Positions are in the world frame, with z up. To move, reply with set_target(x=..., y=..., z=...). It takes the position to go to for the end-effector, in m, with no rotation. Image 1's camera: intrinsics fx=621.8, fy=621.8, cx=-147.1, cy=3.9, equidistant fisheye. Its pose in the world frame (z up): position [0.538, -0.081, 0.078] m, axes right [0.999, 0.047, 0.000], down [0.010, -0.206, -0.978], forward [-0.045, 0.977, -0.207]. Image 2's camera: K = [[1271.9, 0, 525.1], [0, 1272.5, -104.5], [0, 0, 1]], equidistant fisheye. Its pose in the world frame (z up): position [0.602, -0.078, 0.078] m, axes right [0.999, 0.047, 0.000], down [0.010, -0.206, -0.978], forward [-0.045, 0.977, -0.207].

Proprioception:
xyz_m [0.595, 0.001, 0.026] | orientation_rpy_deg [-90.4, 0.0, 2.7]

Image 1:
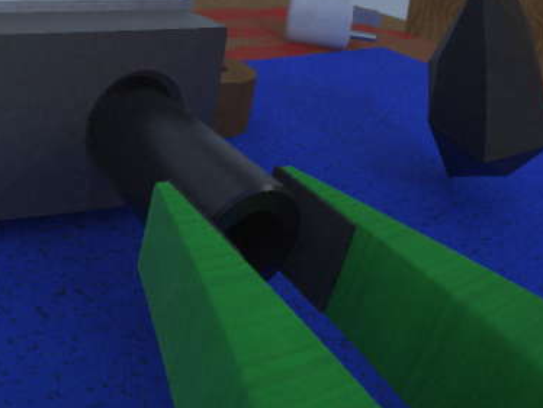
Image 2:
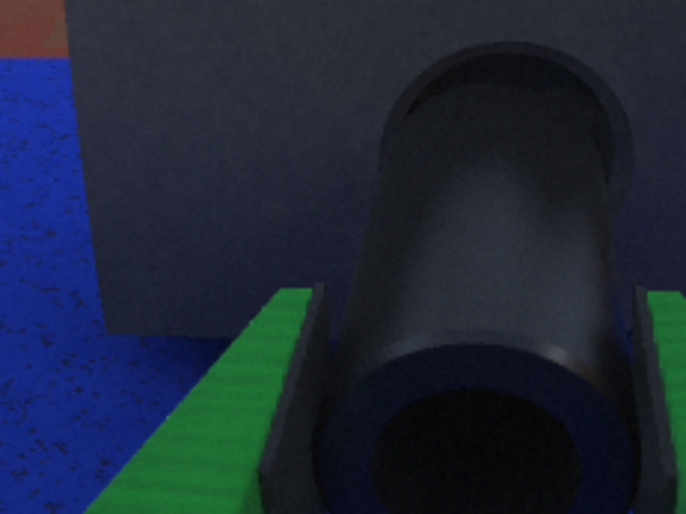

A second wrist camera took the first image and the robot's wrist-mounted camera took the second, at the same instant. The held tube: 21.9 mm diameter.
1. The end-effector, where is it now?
[0.595, 0.001, 0.026]
